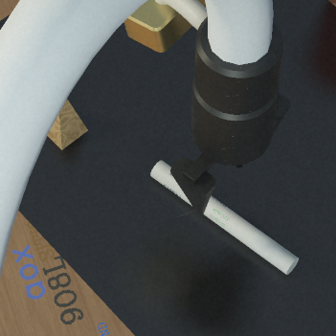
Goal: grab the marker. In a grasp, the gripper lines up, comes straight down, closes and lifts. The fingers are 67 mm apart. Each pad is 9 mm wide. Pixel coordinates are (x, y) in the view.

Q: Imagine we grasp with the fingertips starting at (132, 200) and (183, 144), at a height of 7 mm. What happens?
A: It's held firmly, and lifts cleanly.
